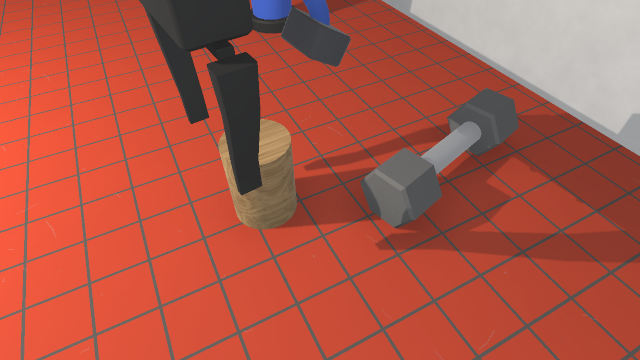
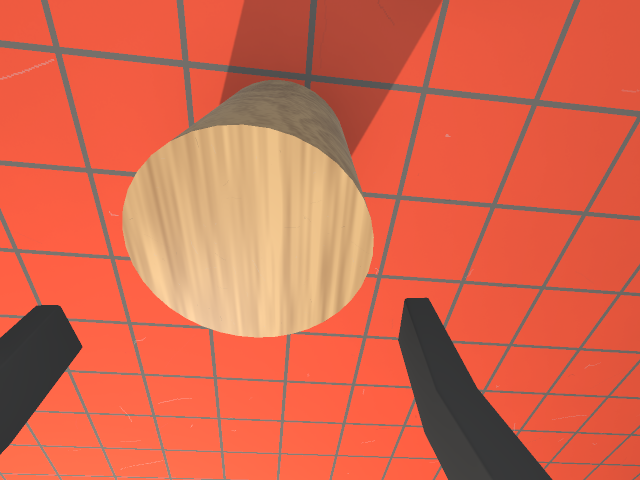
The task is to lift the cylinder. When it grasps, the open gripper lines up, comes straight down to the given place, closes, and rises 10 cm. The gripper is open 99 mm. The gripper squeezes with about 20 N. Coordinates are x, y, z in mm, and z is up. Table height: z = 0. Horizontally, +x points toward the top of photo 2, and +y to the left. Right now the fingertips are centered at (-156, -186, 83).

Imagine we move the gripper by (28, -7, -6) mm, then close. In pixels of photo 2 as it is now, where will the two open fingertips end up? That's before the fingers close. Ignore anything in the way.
(74, 236) and (434, 230)

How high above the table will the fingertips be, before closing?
76 mm

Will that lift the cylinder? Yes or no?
Yes

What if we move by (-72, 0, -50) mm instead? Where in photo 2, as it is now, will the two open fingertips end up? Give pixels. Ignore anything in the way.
(180, 355) and (363, 351)

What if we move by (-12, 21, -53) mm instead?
(106, 260) and (325, 256)

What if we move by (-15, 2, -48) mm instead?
(146, 271) and (367, 267)
